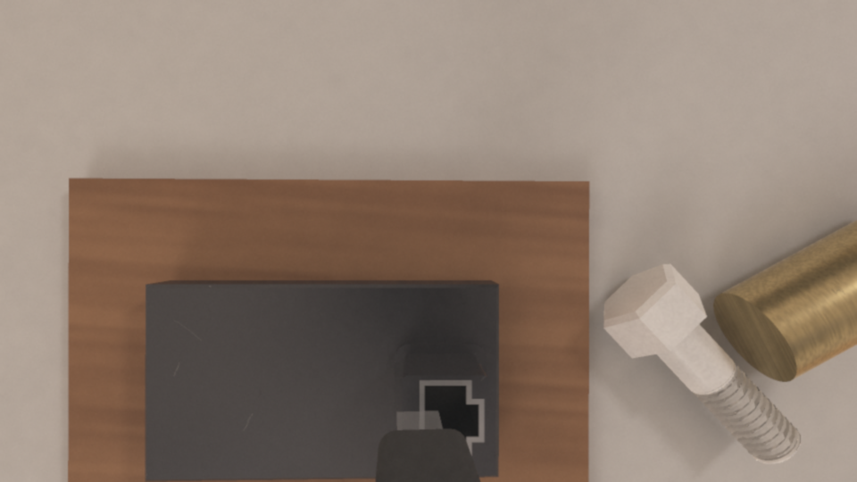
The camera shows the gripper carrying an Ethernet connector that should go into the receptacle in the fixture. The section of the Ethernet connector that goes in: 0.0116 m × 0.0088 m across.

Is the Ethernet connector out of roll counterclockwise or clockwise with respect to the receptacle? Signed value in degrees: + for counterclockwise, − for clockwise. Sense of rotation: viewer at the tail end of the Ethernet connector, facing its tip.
0

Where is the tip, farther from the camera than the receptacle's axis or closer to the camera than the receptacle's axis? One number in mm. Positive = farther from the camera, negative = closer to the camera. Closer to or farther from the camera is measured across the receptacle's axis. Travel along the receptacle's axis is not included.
+1

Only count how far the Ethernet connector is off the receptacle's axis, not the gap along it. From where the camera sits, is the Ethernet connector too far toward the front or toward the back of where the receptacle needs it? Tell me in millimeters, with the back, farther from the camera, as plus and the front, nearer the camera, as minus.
+1 mm

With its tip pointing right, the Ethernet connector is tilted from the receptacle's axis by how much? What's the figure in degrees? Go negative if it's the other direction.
-2

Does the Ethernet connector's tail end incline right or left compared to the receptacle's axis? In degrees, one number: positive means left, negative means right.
-2
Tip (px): (417, 447)
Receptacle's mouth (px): (445, 420)
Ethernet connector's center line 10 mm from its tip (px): (420, 478)
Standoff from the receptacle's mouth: 7 mm
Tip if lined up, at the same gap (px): (448, 437)
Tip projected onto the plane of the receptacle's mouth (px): (417, 429)
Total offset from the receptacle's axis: 5 mm
